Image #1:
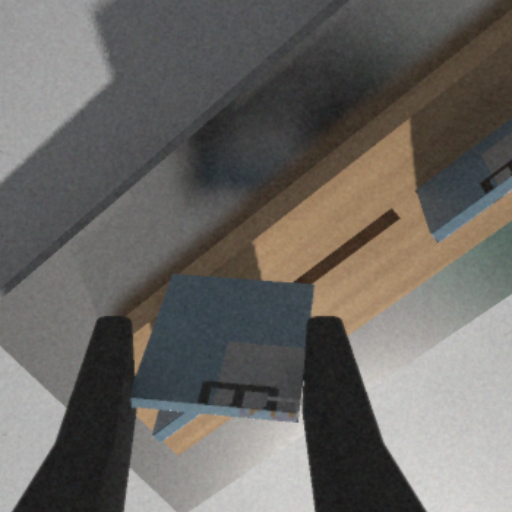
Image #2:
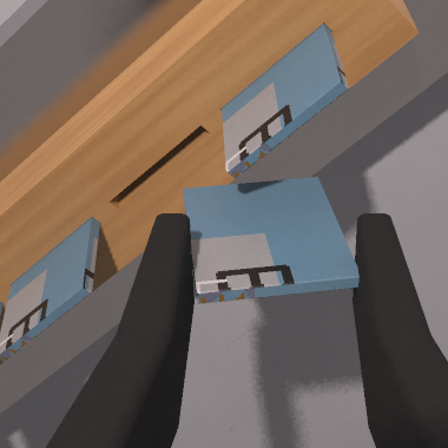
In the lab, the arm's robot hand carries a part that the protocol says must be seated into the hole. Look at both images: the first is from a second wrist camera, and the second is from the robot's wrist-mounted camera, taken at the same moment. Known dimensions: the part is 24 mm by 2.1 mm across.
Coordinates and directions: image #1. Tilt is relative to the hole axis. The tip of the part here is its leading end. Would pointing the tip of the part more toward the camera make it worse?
Yes
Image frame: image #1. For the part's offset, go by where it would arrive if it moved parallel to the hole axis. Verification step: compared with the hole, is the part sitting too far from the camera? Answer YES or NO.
YES
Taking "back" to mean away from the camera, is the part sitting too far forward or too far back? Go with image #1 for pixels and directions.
too far back
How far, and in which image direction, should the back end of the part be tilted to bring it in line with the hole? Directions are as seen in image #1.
4° to the right
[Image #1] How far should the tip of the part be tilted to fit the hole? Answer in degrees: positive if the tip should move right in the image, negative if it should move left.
-4°
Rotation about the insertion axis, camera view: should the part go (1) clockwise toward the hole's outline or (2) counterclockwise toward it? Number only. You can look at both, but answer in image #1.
2
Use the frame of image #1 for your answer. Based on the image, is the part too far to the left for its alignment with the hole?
Yes
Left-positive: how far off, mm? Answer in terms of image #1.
16.6 mm
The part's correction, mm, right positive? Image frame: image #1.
16.6 mm
